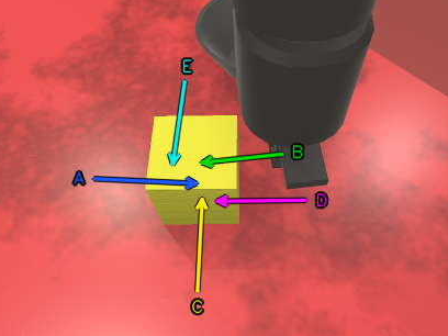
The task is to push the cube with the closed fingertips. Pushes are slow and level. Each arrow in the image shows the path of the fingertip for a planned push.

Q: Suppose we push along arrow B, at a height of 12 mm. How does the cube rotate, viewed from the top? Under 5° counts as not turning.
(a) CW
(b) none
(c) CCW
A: c
